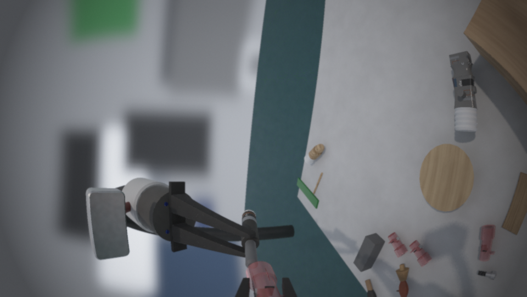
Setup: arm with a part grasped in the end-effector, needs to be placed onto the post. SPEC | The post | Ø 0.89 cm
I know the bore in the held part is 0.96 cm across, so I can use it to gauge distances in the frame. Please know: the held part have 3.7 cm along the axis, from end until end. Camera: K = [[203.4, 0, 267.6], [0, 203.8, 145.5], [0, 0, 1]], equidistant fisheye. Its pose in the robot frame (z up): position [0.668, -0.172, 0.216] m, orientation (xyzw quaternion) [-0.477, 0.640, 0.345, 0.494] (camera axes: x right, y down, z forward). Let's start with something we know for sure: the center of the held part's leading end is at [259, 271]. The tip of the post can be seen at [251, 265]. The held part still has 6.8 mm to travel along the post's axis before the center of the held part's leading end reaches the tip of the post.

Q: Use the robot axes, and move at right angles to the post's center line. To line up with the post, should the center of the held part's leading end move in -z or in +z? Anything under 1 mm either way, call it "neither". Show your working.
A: Move right ≈ -4.6 mm, along [0.03, -0.19, -0.98]
Move away from the camera ≈ -0.7 mm, along [-0.94, 0.32, -0.09]
z: -4.6 × -0.98 + -0.7 × -0.09 = 4.6 mm
=> +z

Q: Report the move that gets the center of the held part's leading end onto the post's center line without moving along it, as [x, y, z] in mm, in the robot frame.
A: [0.6, 0.6, 4.6]

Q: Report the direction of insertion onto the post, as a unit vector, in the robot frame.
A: [0.33, 0.93, -0.17]

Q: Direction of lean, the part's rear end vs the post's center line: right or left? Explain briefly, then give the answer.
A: Leading end at [259, 271]
20 mm back along its center line: [265, 290]
If it were straight, that would be at [261, 290]
The difference has a component of 3.9 px right
At about 1.7 px/mm, that's 3.9 / 1.7 = 2.3 mm
Its rear end leans asin(2.3 / 20) = 7° that way, so its leading end points left
=> right

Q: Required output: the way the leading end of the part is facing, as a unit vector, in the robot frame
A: [0.34, 0.94, -0.05]

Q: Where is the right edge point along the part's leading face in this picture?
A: [272, 269]

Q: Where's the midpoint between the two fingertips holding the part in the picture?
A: [265, 282]

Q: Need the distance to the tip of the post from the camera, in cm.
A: 15.0 cm

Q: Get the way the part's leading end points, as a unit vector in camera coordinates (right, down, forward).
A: [-0.22, -0.03, 0.97]

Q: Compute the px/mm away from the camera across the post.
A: 1.1

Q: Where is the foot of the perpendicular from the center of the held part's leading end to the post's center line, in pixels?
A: [252, 271]

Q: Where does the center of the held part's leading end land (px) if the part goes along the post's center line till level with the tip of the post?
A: [258, 265]
